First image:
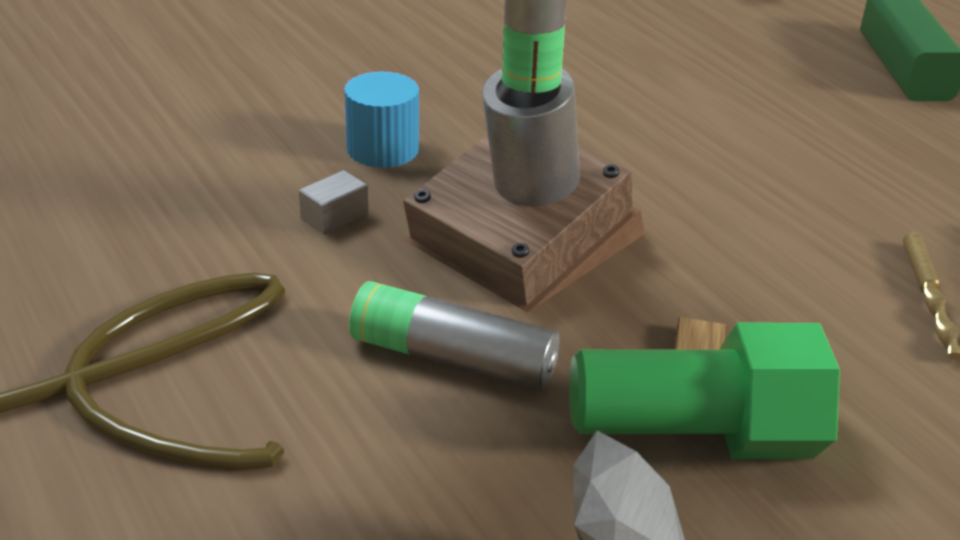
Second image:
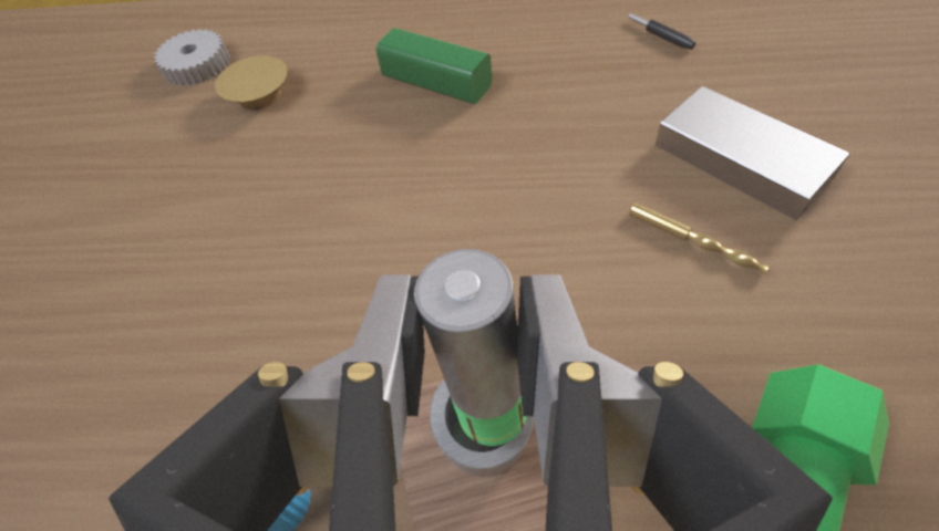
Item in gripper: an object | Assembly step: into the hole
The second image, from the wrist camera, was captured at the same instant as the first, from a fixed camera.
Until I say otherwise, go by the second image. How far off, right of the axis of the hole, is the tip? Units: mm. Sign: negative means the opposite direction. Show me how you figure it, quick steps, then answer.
Tip at (492, 412), hole at (481, 413)
Gap along the axis ≈ 5.6 mm
Pushed straight in, it lands at (492, 415)
Its miss has a component of 11.1 px right
Scale that way ≈ 3.14 px/mm
Offset = 11.1 / 3.14 = 3.5 mm
So: +3.5
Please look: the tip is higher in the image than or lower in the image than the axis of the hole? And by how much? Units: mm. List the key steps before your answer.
Tip at (492, 412), hole at (481, 413)
Gap along the axis ≈ 5.6 mm
Pushed straight in, it lands at (492, 415)
Its miss has a component of 1.7 px down in the image
Scale that way ≈ 3.2 px/mm
Offset = 1.7 / 3.2 = 0.5 mm
So: lower, 0.5 mm
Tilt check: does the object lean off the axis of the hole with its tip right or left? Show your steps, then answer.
Tip at (492, 412)
50 mm back along its center line: (473, 333)
If it were straight, that would be at (493, 377)
The difference has a component of 19.6 px left
At about 4.27 px/mm, that's 19.6 / 4.27 = 4.6 mm
Its rear end leans asin(4.6 / 50) = 5° that way, so its tip points right
So: right
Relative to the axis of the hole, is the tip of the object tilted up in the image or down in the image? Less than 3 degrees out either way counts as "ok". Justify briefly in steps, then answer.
Tip at (492, 412)
50 mm back along its center line: (473, 333)
If it were straight, that would be at (493, 377)
The difference has a component of 45.5 px up in the image
At about 4.18 px/mm, that's 45.5 / 4.18 = 10.9 mm
Its rear end leans asin(10.9 / 50) = 13° that way, so its tip points down in the image
So: down
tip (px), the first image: (531, 80)
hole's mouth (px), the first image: (528, 88)
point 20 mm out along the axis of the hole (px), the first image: (523, 41)
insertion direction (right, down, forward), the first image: [0.11, 0.70, 0.71]
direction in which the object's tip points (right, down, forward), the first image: [-0.03, 0.83, 0.56]
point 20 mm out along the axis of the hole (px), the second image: (480, 402)
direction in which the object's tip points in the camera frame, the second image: [0.12, 0.58, 0.81]
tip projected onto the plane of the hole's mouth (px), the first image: (532, 93)
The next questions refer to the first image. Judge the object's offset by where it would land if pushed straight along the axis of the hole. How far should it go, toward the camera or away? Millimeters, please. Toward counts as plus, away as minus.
-3.3 mm
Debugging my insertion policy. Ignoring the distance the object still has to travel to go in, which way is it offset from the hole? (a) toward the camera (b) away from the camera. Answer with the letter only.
a
